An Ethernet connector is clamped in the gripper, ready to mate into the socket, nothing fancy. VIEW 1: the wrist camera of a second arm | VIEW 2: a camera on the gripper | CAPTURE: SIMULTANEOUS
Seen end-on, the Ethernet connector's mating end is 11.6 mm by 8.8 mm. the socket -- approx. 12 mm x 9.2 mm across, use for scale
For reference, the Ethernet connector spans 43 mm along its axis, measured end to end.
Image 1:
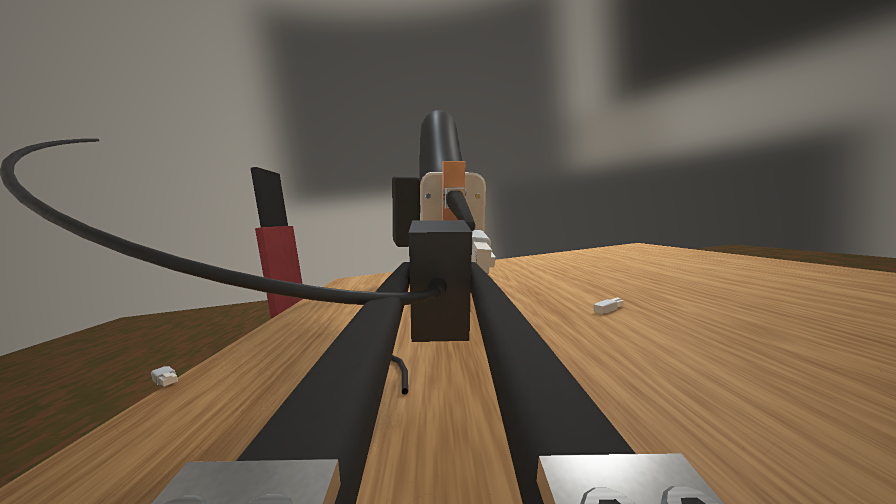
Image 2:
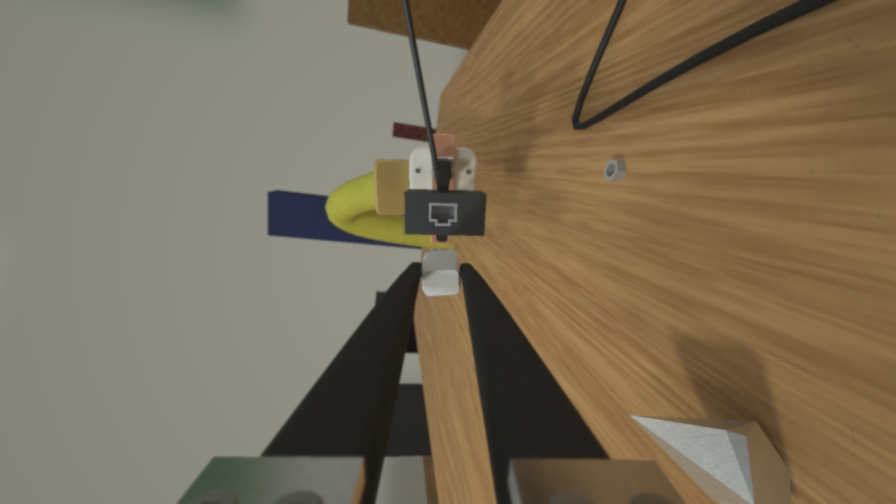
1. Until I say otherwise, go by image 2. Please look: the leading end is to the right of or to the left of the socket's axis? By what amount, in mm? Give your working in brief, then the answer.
Leading end at (441, 254), socket at (442, 212)
Gap along the axis ≈ 3.5 mm
Pushed straight in, it lands at (441, 253)
Its miss has a component of 1.4 px to the left
Scale that way ≈ 1.92 px/mm
Offset = 1.4 / 1.92 = 0.7 mm
=> left, 0.7 mm

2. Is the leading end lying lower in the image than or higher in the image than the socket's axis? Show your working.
Leading end at (441, 254), socket at (442, 212)
Gap along the axis ≈ 3.5 mm
Pushed straight in, it lands at (441, 253)
Its miss has a component of 40.6 px toward the bottom of the picture
Scale that way ≈ 1.89 px/mm
Offset = 40.6 / 1.89 = 21.5 mm
=> lower

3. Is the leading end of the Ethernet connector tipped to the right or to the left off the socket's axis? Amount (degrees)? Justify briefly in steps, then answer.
Leading end at (441, 254)
30 mm back along its center line: (441, 272)
If it were straight, that would be at (441, 272)
The difference has a component of 0.1 px to the left
At about 2.34 px/mm, that's 0.1 / 2.34 = 0.0 mm
Its back end leans asin(0.0 / 30) = 0° that way
=> 0°

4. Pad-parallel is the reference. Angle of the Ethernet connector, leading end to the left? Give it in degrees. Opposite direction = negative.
0

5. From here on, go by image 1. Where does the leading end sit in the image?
(483, 261)

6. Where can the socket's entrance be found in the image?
(436, 264)

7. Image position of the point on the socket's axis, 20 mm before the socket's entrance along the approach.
(435, 253)

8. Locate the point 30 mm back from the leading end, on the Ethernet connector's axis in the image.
(474, 246)

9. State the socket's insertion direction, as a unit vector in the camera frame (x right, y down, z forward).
[0.06, 0.25, -0.97]

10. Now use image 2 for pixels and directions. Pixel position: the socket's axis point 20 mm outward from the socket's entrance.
(442, 218)

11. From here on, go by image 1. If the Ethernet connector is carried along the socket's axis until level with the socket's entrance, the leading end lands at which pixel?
(484, 263)
